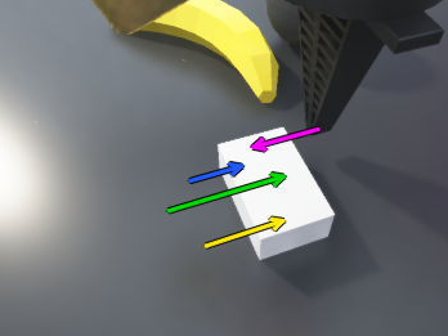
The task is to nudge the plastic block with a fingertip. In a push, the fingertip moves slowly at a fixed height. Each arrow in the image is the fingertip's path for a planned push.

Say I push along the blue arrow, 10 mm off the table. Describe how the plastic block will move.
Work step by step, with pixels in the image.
The push goes from [190, 180] to [241, 166].
In the image, it goes mostly right.
The center of mass is at [272, 189].
The push's line passes above the center of mass.
Pushing right, above the center of mass, turns it clockwise.
Answer: It slides, and turns clockwise by about 20° (seen from above).
